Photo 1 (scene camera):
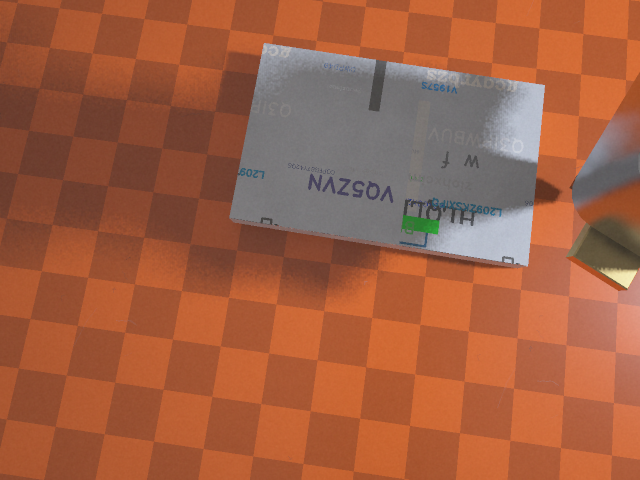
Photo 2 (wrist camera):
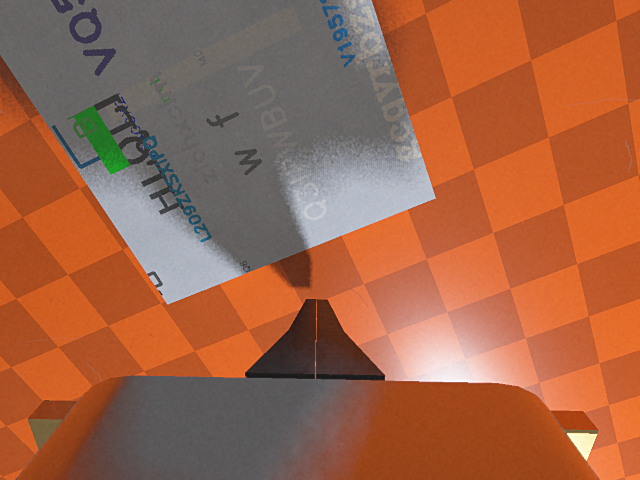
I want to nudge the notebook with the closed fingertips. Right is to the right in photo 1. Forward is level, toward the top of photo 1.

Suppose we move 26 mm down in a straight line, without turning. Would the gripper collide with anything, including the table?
Yes.
